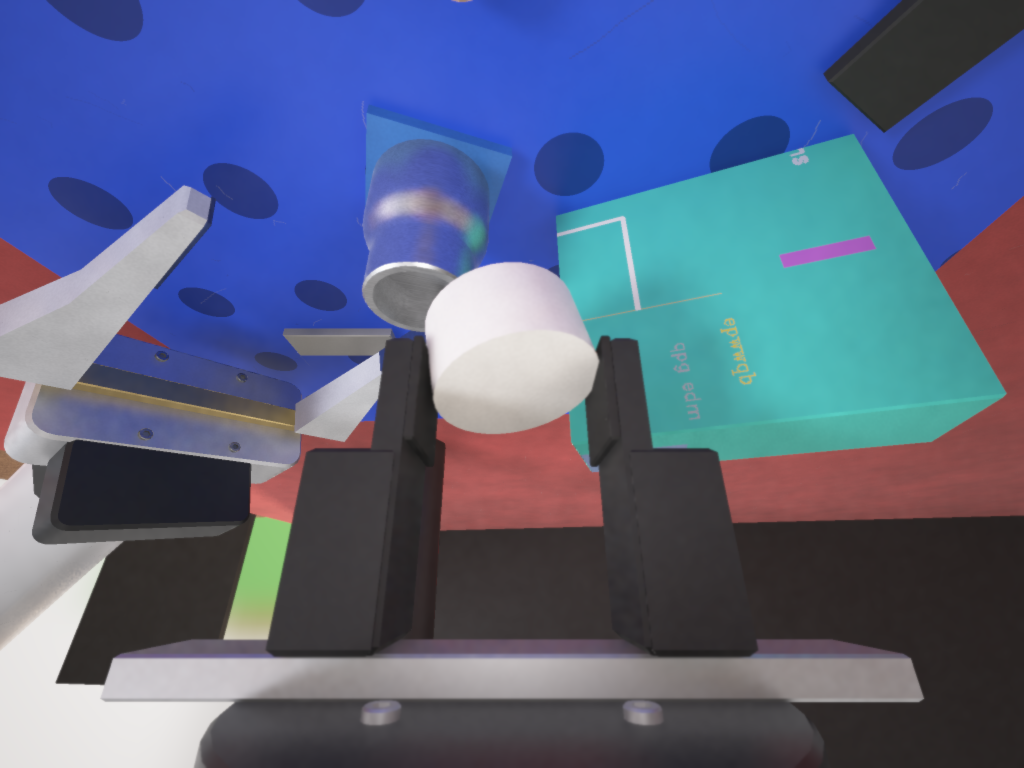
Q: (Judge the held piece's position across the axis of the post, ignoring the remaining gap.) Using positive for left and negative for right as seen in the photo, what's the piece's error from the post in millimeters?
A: -20.8 mm
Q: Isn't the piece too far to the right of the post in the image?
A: Yes
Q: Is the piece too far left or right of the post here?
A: right
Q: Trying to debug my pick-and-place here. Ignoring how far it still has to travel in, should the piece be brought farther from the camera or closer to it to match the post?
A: Farther
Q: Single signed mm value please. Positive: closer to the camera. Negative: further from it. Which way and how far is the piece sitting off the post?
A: 16.3
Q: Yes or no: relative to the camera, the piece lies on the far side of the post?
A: No
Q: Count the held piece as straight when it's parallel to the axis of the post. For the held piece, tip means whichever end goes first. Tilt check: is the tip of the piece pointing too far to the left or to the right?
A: left
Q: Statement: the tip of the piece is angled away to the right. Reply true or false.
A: false
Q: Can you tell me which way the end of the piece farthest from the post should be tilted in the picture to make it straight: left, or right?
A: Left
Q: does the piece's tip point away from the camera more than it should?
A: yes
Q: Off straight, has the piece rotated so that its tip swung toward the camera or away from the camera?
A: Away from the camera
